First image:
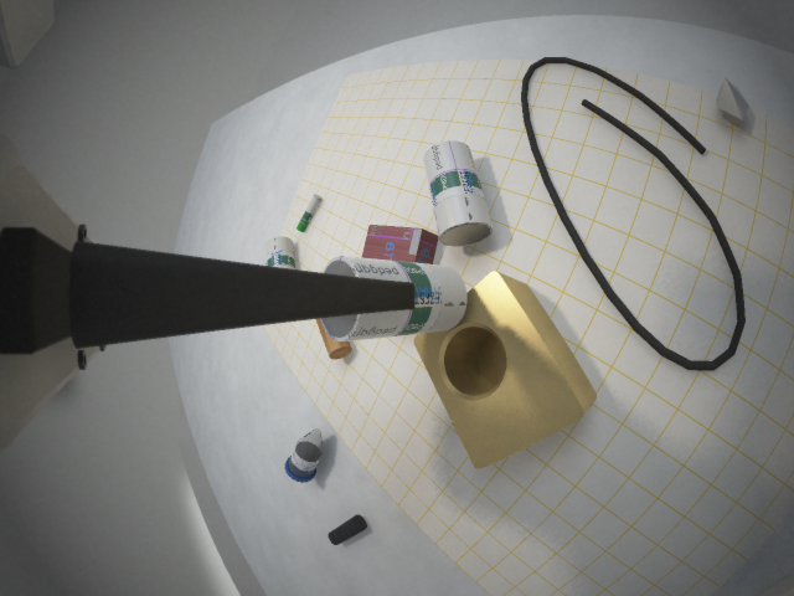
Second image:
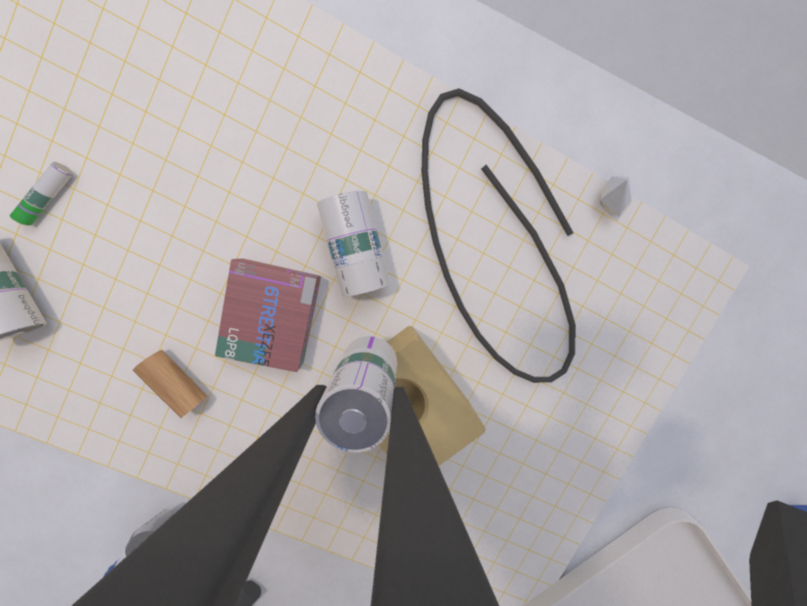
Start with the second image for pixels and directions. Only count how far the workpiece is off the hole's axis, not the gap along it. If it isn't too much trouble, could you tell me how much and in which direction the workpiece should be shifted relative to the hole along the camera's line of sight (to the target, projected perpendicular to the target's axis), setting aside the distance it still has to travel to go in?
31 mm away from the camera

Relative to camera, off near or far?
Near

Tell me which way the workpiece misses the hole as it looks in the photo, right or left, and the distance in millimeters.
Left, 17 millimeters

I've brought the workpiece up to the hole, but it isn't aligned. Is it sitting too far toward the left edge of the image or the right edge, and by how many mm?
The left edge, 17 mm

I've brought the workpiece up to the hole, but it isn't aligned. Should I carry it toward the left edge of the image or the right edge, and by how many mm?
The right edge, 17 mm

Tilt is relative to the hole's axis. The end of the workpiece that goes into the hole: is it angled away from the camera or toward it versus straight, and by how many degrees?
Toward the camera, 6°

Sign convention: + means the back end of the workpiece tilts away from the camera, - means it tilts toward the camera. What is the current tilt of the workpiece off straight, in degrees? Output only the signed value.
+6

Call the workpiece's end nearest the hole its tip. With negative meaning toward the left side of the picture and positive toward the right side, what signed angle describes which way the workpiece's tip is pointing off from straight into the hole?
+6°

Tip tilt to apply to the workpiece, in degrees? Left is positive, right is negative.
+6°

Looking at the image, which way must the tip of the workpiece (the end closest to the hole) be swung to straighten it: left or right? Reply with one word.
left
